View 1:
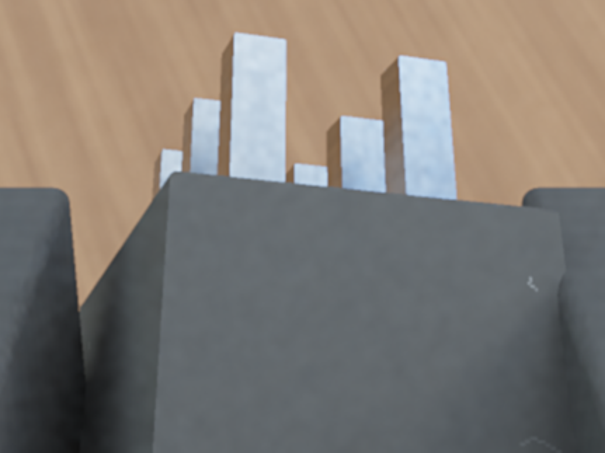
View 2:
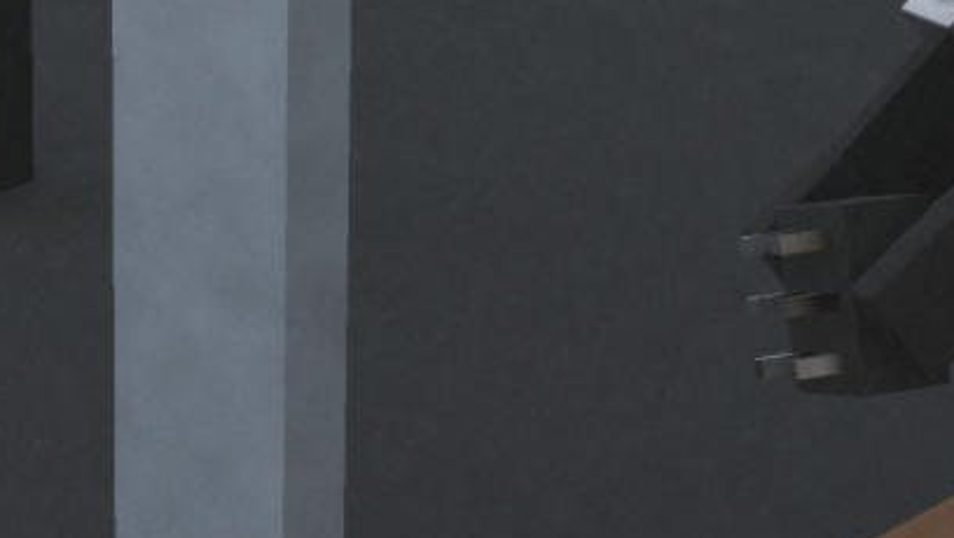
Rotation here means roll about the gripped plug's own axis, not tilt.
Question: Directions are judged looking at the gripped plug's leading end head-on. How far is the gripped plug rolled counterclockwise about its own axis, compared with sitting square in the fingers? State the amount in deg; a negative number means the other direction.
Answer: 18

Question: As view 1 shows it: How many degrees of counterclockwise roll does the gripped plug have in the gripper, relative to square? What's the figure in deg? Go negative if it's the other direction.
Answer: -18

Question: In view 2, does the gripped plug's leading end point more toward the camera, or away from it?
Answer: Toward

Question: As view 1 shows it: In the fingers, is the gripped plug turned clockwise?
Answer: Yes
